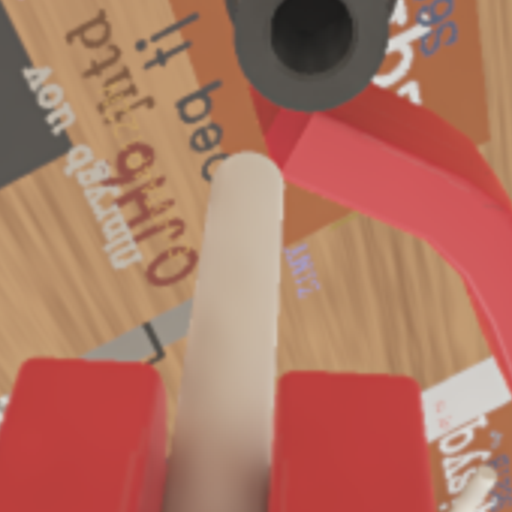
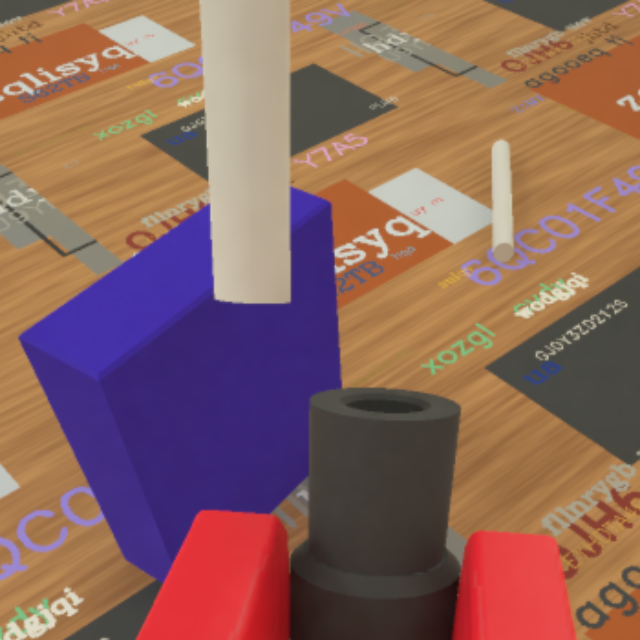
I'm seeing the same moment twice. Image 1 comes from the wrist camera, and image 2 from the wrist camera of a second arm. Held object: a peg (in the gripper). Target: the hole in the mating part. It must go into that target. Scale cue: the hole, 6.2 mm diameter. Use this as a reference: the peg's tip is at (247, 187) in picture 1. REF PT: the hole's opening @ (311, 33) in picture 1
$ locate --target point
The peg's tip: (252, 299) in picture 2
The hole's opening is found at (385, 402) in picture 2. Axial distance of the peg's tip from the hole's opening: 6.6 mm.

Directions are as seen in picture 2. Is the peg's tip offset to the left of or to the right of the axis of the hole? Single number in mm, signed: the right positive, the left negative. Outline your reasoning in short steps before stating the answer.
Tip at (252, 299), hole at (385, 402)
Gap along the axis ≈ 6.6 mm
Pushed straight in, it lands at (254, 394)
Its miss has a component of 130.7 px to the left
Scale that way ≈ 13.05 px/mm
Offset = 130.7 / 13.05 = 10.0 mm
Answer: -10.0
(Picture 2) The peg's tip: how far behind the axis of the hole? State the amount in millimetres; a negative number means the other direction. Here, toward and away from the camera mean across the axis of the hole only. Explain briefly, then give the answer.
Picture 2: tip at (252, 299), hole at (385, 402)
Picture 1: tip at (247, 187), hole at (311, 33)
Let g be the gap along the axis, d the offset away from picture 2's camera, and s the offset to the right in picture 2
s ≈ -10.0 mm
In picture 2 it looks 6.5 mm out along the axis: 0.98 g + 0.2 d + 0.02 s = 6.5
In picture 1 it looks -4.7 mm across the axis (right is positive): -0.92 d + 0.39 s = -4.7
Solving: g = 6.7 mm, d = 0.9 mm
Answer: 0.9
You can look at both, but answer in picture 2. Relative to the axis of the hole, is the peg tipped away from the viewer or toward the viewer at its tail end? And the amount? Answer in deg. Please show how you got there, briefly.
If it were straight, the peg would be seen about 85° from end-on
It's seen about 85° from end-on
Its tail end leans 85 - 85 = 0°
Answer: 0°
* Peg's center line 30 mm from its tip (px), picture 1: (225, 408)
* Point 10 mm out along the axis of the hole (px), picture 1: (311, 80)
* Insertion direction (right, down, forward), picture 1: [0.06, -0.65, 0.76]
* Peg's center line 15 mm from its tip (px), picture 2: (245, 32)
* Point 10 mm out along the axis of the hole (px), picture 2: (394, 254)
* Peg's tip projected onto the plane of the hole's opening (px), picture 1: (250, 153)
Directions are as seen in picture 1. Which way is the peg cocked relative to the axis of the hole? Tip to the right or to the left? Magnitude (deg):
0°
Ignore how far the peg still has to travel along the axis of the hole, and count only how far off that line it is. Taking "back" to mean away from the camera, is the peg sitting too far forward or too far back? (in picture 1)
too far back
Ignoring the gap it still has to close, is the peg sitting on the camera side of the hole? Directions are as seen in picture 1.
No
